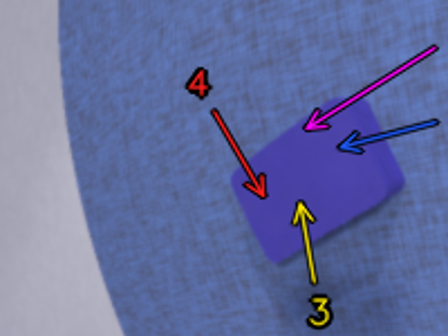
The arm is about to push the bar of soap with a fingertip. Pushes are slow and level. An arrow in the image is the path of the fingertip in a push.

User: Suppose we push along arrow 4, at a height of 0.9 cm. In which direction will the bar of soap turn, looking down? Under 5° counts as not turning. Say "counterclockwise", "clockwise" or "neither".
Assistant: counterclockwise
